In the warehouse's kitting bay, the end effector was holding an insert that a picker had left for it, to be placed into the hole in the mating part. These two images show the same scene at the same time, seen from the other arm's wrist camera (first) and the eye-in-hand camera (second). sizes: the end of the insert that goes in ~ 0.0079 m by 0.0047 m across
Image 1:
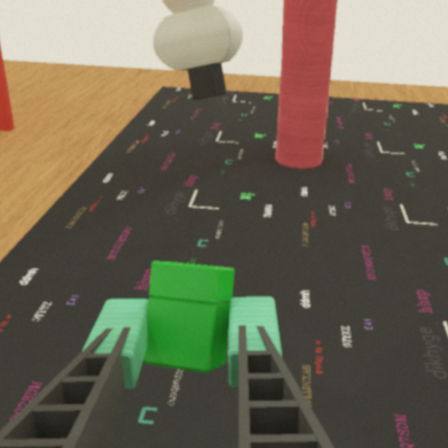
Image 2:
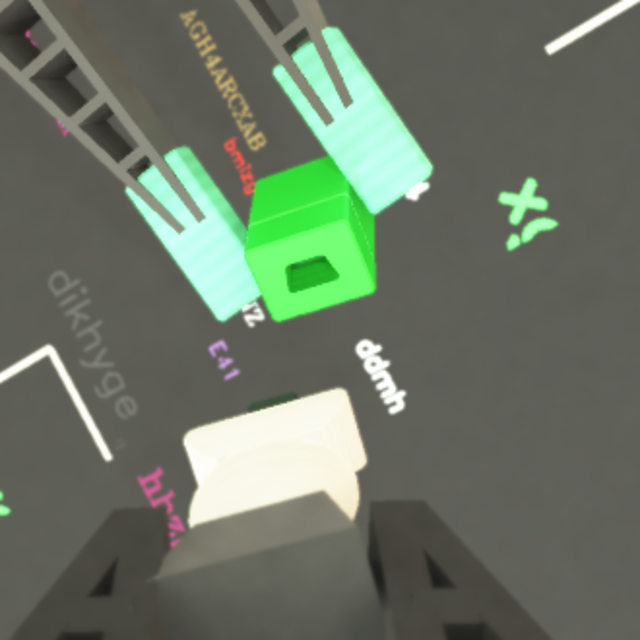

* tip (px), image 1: (208, 97)
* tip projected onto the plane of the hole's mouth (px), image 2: (292, 253)
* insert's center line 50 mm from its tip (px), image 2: (270, 613)
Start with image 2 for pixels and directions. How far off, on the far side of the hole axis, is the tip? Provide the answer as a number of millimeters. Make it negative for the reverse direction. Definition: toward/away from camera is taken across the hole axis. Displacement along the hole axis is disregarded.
-3.1
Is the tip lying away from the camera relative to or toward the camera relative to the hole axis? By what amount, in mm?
toward, 3.1 mm
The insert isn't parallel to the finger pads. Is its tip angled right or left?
right
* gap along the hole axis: 38.1 mm
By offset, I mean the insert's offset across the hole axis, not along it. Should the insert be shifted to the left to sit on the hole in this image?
No
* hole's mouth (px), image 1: (194, 264)
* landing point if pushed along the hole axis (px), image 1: (193, 265)
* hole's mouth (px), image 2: (309, 273)
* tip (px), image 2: (276, 414)
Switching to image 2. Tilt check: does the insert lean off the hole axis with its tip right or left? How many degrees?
left, 1.6 degrees
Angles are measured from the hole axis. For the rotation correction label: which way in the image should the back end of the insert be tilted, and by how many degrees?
Left, 1.6°
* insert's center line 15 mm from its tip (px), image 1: (195, 26)
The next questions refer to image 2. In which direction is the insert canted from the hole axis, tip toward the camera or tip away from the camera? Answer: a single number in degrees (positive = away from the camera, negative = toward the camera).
20.8
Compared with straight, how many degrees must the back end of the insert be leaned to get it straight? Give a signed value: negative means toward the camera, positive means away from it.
+20.8°
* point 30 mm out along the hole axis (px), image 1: (205, 137)
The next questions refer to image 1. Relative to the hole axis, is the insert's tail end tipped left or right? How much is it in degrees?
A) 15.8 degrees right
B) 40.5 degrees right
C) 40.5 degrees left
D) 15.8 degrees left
D
